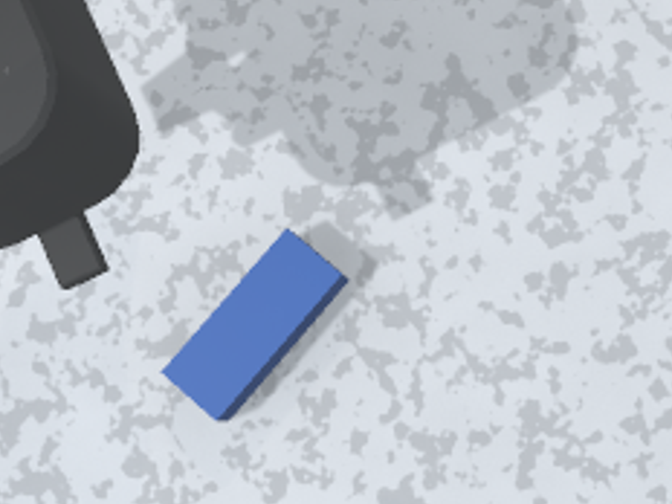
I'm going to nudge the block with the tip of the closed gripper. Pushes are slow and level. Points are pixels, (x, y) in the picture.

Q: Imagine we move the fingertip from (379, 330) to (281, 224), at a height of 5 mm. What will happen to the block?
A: It slides, and turns counterclockwise by about 50° (seen from above).
